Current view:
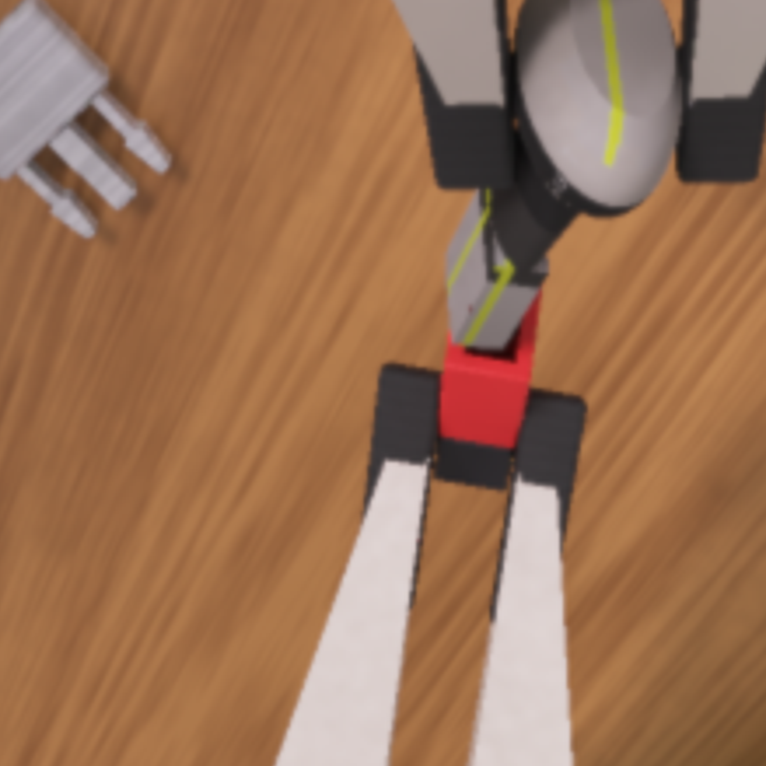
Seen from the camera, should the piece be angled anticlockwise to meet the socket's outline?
No
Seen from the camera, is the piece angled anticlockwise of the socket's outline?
Yes
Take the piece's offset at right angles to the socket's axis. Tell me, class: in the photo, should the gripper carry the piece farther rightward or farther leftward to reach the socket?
It should carry it farther rightward.
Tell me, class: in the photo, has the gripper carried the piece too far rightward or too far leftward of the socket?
It has carried it too far leftward.
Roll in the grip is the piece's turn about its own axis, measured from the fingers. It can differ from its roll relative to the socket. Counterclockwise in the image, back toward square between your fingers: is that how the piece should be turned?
No
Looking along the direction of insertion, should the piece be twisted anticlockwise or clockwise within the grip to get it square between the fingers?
clockwise
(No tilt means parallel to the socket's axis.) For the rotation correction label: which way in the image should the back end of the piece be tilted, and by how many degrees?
Left, 13°
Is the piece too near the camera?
Yes
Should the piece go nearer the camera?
No
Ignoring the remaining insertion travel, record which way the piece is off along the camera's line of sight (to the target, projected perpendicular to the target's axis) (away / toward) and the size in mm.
Toward, 1.0 mm
